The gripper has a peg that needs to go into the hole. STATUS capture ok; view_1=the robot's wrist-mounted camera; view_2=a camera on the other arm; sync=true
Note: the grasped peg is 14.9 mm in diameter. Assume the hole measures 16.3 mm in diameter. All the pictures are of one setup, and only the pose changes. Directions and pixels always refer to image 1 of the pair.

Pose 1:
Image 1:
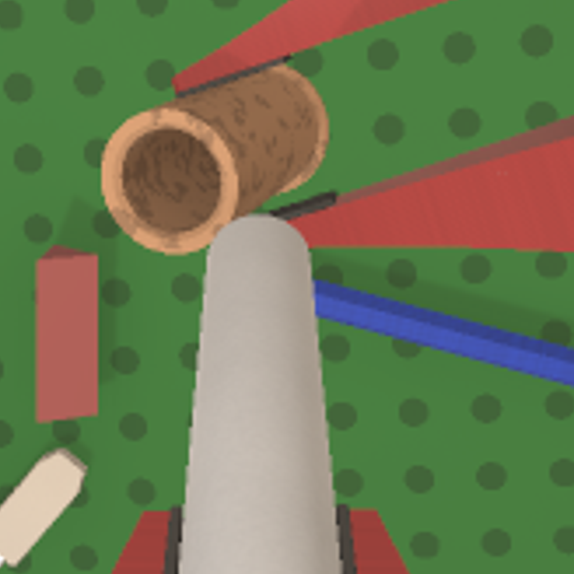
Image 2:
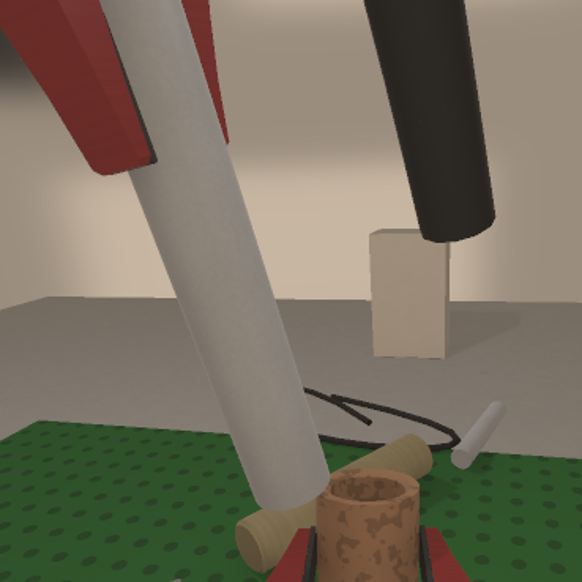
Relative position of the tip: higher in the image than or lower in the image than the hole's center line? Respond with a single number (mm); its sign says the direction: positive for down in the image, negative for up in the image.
+9.7
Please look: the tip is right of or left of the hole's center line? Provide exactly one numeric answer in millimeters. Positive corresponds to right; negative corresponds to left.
+15.8
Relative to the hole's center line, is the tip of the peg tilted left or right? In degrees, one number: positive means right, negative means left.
-19
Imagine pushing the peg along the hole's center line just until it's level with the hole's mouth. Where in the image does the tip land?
(267, 254)
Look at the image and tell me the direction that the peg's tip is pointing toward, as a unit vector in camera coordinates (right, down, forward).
[-0.01, -0.33, 0.94]

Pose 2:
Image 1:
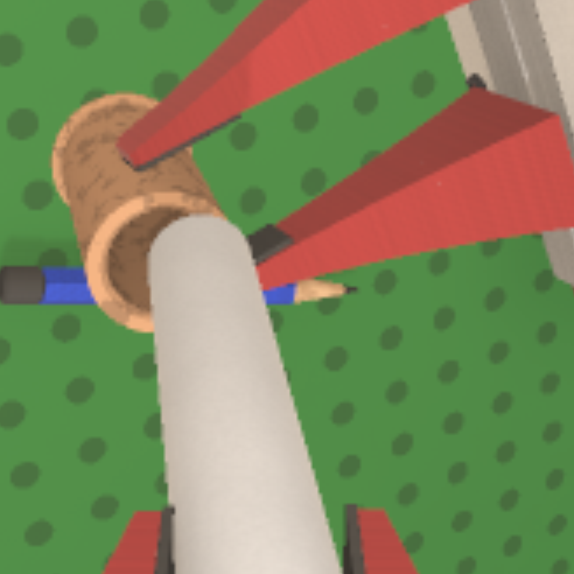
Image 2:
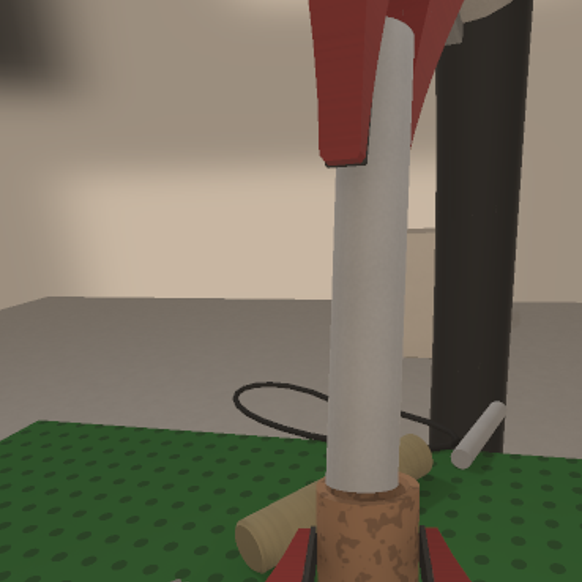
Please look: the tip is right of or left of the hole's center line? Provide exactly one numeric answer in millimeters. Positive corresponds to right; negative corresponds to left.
+4.9
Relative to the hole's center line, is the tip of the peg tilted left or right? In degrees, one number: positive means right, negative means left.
+6
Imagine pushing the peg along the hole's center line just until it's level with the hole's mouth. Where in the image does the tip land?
(197, 256)
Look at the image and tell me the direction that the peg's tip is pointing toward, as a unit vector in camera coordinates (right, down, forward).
[-0.13, -0.33, 0.93]
